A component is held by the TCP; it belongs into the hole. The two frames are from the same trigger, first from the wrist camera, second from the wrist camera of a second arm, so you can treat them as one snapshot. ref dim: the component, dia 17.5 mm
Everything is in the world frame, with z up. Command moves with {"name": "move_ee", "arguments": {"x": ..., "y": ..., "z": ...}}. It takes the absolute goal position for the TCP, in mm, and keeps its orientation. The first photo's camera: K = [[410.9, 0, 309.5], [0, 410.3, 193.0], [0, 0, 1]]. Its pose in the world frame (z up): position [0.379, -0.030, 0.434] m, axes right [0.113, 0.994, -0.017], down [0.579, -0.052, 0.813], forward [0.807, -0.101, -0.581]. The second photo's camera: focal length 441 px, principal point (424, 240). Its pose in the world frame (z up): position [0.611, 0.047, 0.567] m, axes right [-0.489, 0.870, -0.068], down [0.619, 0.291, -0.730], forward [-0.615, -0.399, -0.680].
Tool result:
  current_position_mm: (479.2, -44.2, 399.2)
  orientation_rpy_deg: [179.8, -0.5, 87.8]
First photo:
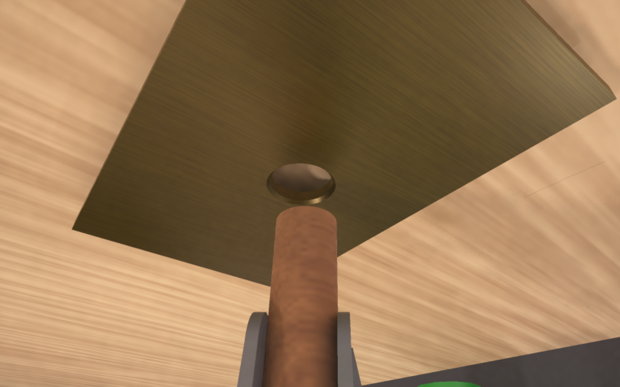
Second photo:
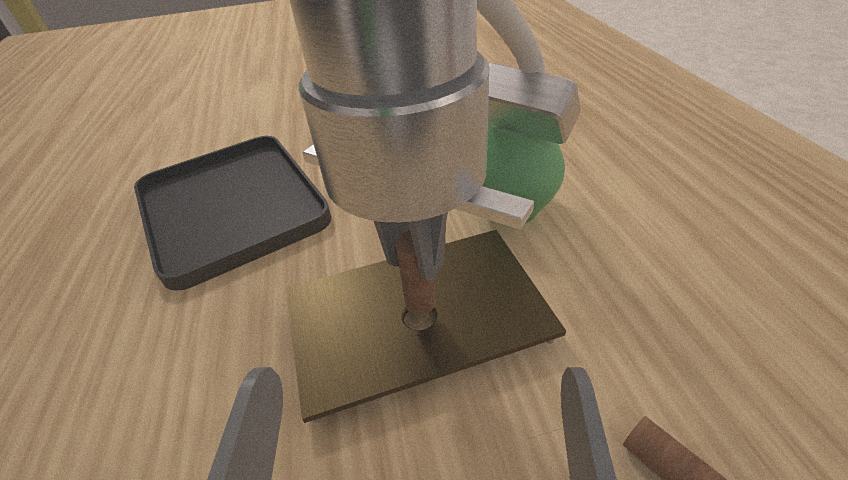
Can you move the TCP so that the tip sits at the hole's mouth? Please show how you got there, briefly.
Now at (479.2, -44.2, 399.2)
Move by (-0.1, -2.0, -13.5)
x: 479.2 - 0.1 = 479.1
y: -44.2 - 2.0 = -46.2
z: 399.2 - 13.5 = 385.7
=> {"name": "move_ee", "arguments": {"x": 479.1, "y": -46.2, "z": 385.7}}
